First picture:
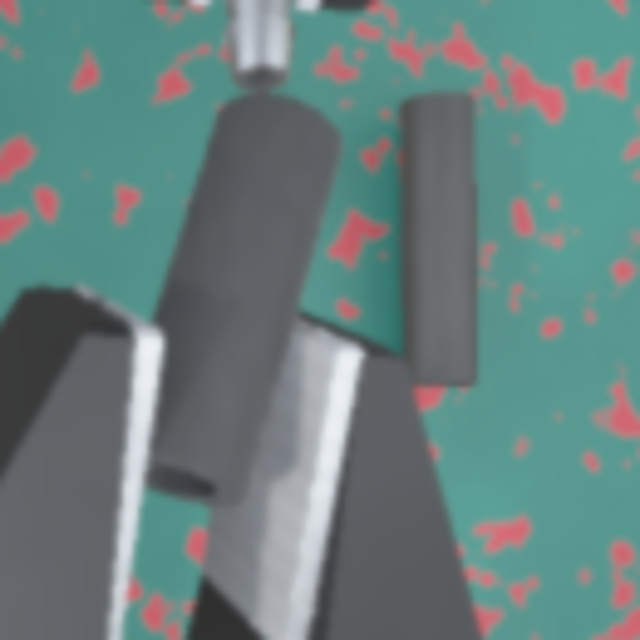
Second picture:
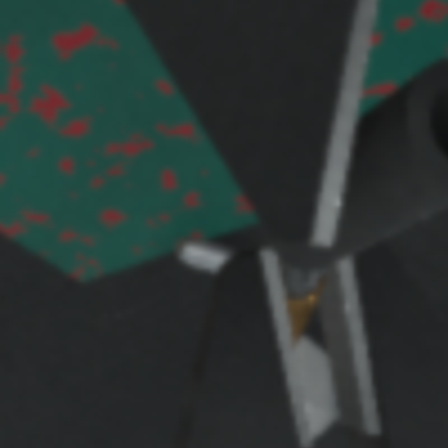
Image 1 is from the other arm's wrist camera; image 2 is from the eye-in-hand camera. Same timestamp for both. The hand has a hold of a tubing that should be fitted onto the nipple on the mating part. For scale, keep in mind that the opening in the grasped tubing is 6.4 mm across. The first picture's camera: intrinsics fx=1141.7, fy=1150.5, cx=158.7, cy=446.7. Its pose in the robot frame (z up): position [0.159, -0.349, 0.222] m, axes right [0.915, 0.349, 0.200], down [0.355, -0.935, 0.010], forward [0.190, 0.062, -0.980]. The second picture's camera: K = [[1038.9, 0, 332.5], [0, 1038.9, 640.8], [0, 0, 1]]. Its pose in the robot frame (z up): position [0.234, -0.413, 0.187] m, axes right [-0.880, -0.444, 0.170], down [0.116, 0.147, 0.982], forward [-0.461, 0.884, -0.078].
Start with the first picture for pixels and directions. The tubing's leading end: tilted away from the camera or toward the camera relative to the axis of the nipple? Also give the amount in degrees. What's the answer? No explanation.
Away, 11°
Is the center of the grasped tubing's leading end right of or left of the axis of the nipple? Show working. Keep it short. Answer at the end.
Leading end at (279, 132), nipple at (261, 78)
Gap along the axis ≈ 4.6 mm
Pushed straight on, it lands at (277, 80)
Its miss has a component of 16.7 px right
Scale that way ≈ 11.98 px/mm
Offset = 16.7 / 11.98 = 1.4 mm
Answer: Right
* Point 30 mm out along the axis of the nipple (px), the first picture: (274, 434)
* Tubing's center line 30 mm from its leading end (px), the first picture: (180, 465)
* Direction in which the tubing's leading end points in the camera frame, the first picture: [0.28, -0.92, 0.29]
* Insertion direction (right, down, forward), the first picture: [-0.02, -0.99, 0.15]
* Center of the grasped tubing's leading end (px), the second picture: (303, 222)
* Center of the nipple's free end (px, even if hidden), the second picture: (312, 235)
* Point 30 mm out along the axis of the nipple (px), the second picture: (352, 126)
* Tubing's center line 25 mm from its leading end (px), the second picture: (422, 149)
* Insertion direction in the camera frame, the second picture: [-0.14, -0.06, 0.99]
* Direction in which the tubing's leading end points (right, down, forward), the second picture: [-0.46, -0.09, 0.88]
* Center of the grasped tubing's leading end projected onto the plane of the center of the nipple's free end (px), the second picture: (299, 235)
